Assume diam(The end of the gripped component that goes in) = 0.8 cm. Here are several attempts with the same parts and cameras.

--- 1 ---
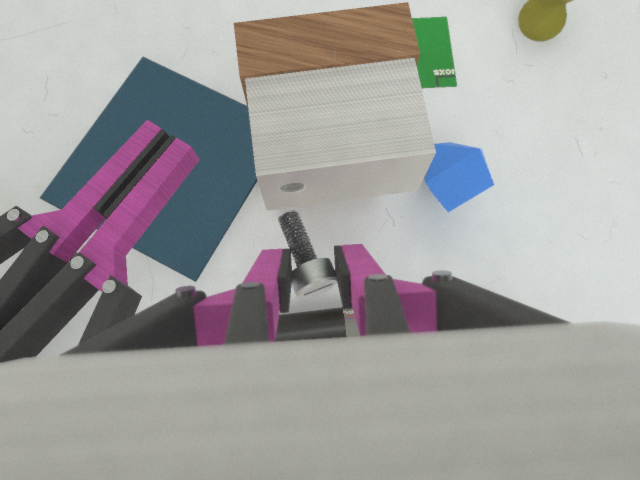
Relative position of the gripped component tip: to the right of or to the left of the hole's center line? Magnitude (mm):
Left, 3 mm
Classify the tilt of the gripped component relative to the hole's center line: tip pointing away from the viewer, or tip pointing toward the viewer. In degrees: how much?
Away, 5.2°
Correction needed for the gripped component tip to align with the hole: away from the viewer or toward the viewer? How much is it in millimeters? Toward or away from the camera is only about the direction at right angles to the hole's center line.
0 mm
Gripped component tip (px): x=287, y=215

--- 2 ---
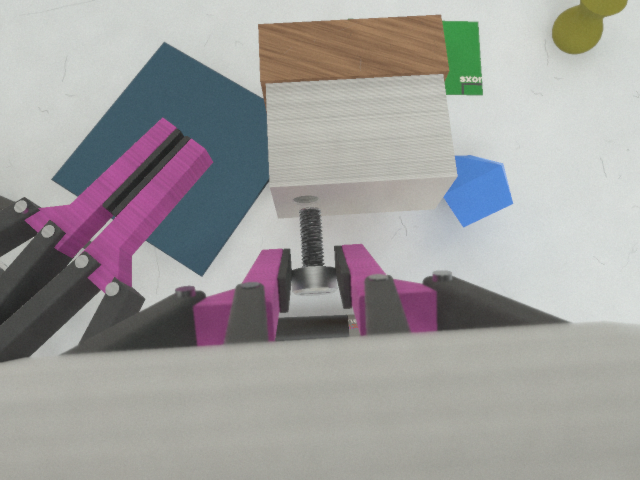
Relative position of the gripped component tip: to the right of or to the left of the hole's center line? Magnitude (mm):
Right, 1 mm
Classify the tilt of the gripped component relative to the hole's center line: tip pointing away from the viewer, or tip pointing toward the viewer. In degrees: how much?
Toward, 2.1°
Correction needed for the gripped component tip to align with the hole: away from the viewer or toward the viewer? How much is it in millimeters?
Toward, 1 mm
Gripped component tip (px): x=310, y=210

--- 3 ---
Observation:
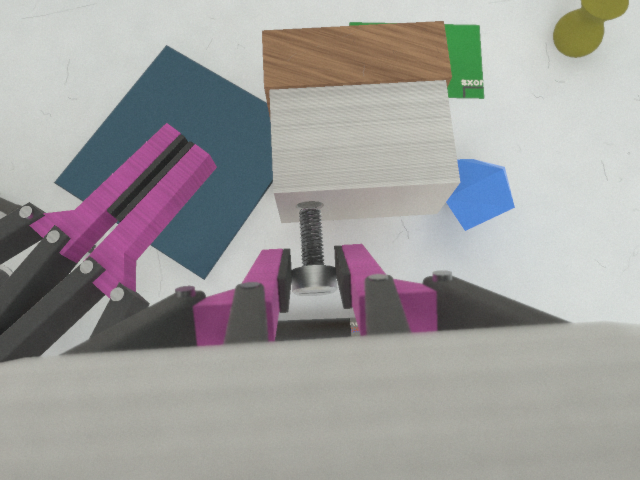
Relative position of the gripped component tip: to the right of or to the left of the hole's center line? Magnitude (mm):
0 mm
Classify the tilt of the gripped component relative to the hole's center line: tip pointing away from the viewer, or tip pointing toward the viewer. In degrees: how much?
0.0°
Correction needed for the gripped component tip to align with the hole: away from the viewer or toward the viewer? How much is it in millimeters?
0 mm
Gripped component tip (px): x=310, y=210

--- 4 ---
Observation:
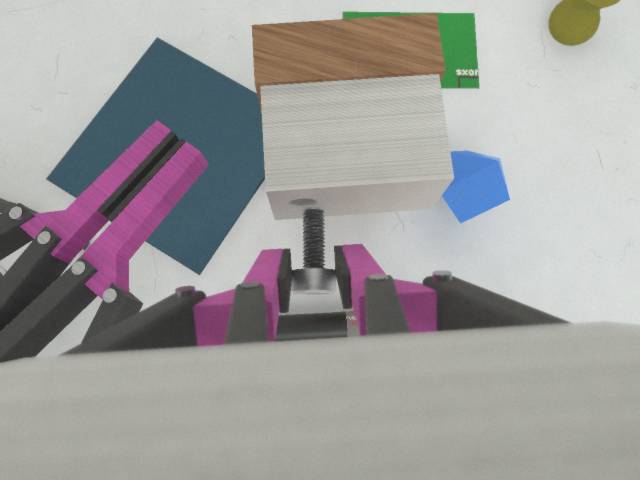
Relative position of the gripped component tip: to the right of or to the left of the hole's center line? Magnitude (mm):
Right, 4 mm
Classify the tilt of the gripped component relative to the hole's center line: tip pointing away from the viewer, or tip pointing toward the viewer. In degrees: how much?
Toward, 4.4°
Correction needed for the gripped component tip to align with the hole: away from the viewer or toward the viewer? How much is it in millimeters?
0 mm
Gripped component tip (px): x=313, y=209

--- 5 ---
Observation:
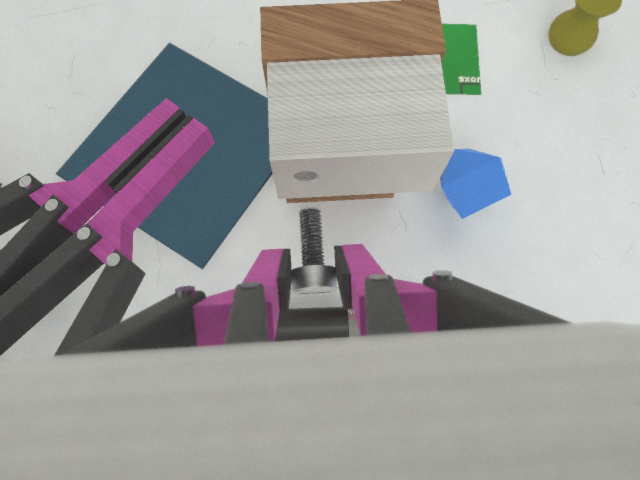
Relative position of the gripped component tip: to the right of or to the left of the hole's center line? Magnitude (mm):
Right, 1 mm
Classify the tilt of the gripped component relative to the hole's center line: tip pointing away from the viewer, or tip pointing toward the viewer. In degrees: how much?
Toward, 2.4°
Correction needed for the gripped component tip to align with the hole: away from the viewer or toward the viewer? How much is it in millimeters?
Toward, 1 mm
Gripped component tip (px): x=310, y=210

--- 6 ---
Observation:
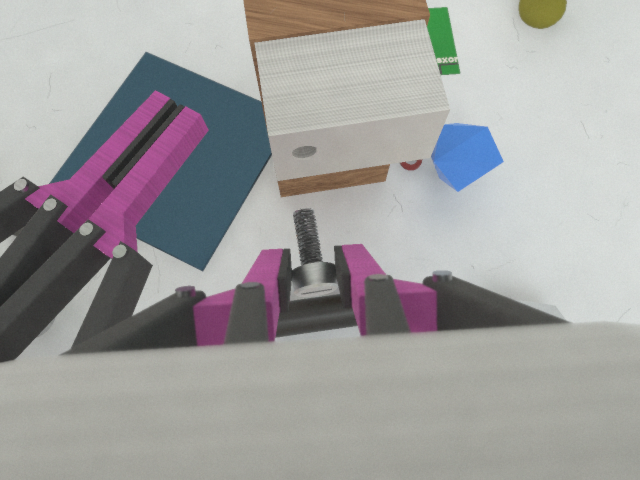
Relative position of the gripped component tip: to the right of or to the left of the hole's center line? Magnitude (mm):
Left, 4 mm
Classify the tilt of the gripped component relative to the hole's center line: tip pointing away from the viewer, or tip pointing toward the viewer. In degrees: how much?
0.0°
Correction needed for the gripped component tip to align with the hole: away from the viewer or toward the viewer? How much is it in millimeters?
Toward, 6 mm
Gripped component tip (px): x=303, y=211

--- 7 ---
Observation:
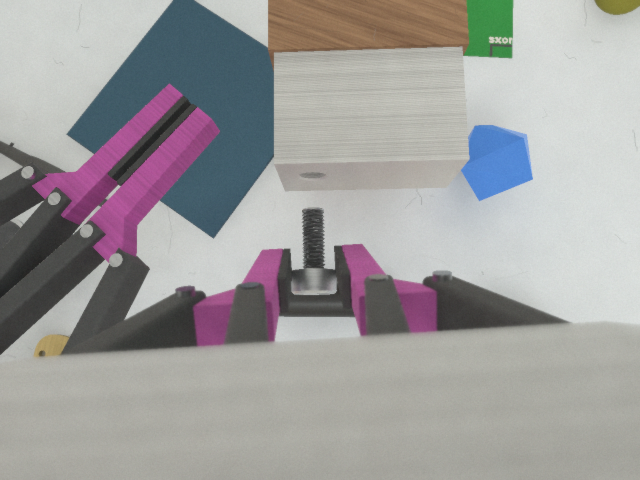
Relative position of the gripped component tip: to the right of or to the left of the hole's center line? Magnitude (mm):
0 mm
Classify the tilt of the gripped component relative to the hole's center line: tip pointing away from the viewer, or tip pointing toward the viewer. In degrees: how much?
Toward, 0.4°
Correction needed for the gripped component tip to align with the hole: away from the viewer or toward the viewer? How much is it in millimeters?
Toward, 5 mm
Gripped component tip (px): x=313, y=209
